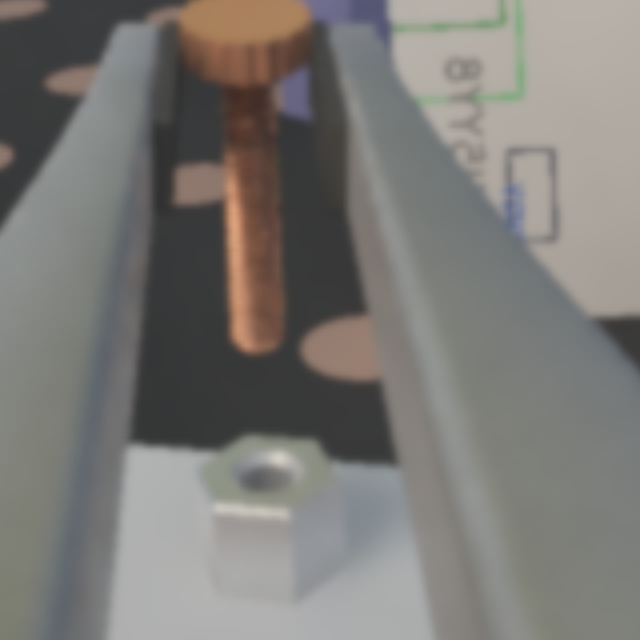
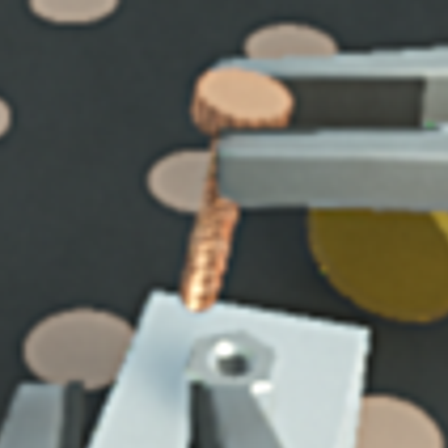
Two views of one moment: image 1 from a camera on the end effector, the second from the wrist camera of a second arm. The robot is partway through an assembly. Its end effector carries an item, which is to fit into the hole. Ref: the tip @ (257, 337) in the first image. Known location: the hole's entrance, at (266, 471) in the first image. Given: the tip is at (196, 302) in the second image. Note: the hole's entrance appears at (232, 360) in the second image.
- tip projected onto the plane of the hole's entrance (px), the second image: (195, 360)
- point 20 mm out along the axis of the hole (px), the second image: (237, 251)
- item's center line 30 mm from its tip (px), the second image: (238, 121)
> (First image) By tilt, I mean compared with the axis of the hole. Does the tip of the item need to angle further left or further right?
Further right
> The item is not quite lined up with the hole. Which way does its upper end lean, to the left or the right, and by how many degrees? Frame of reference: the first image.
To the right, 2°
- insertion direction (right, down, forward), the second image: [0.00, 0.80, 0.61]
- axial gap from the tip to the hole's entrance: 11.0 mm
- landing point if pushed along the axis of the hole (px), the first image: (264, 441)
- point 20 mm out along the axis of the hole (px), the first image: (252, 273)
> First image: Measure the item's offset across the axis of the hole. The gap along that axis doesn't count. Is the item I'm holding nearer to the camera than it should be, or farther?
It's farther than it should be.
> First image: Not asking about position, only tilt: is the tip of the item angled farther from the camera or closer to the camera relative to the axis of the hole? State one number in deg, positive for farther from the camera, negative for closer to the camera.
9
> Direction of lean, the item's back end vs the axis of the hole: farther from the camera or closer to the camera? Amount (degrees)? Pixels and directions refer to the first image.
closer, 9°
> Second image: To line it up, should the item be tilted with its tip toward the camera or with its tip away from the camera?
Tilt it 2° with its tip away from the camera.
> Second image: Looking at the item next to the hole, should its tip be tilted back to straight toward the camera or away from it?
Its tip should be tilted back away from the camera.
